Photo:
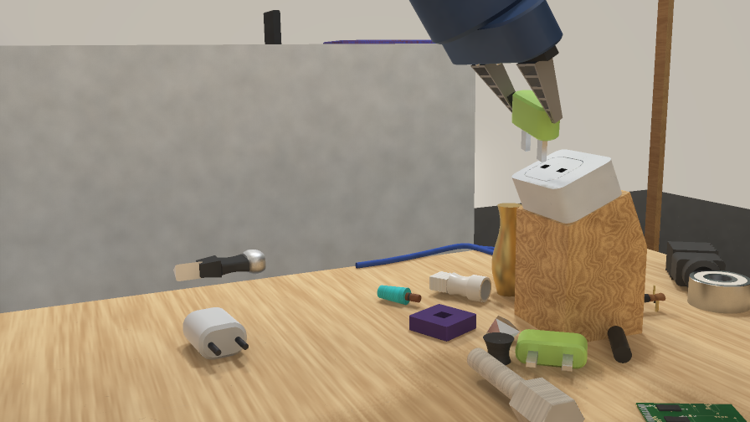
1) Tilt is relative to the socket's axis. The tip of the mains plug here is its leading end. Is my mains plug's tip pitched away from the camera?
Yes.

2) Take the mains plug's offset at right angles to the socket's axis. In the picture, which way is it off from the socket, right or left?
left

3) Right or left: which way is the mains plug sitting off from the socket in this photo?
left

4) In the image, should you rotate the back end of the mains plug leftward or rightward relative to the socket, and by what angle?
Leftward, 20°

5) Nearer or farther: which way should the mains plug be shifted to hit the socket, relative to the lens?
Farther
